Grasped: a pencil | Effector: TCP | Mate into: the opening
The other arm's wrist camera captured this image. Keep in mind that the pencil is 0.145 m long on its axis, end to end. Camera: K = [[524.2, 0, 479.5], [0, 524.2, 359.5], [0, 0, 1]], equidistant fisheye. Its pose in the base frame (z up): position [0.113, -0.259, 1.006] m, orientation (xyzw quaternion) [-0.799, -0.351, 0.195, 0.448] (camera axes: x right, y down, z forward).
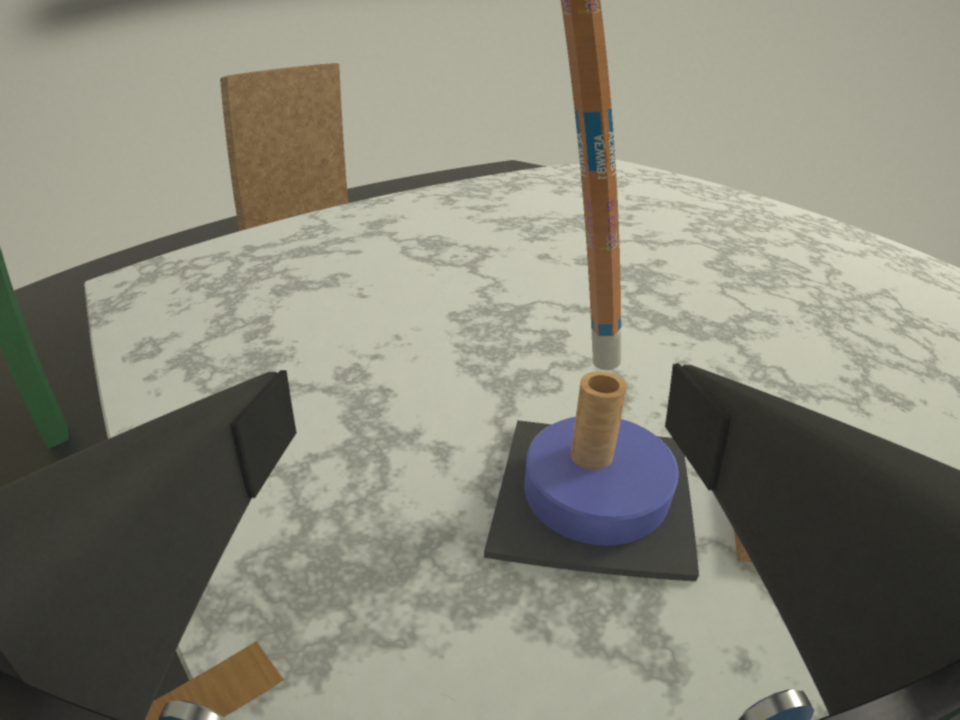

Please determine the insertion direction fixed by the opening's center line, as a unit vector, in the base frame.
[0.00, 0.00, -1.00]
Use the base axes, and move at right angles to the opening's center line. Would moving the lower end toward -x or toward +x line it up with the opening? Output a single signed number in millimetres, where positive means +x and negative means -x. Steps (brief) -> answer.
Move to the right ≈ 0.0 mm, along [0.86, 0.52, 0.00]
Move further from the camera ≈ 0.0 mm, along [-0.52, 0.86, 0.00]
x: 0.0 × 0.86 + 0.0 × -0.52 = 0.0 mm
=> 0.0
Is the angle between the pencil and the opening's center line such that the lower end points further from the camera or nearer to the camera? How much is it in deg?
Further, 9°
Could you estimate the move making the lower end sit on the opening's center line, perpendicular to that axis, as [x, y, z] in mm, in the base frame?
[0.0, 0.0, 0.0]
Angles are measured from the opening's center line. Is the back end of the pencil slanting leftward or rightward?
It slants leftward.
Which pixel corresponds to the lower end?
(606, 363)
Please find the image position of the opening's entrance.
(603, 383)
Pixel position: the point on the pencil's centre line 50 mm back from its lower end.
(602, 227)
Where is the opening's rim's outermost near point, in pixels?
(602, 392)
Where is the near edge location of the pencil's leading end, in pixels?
(606, 370)
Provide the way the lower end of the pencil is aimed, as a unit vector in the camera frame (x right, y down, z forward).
[0.16, 0.78, 0.60]
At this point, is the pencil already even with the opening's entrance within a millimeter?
No
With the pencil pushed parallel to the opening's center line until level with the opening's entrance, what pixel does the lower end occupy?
(603, 384)
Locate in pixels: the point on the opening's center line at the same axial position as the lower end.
(606, 363)
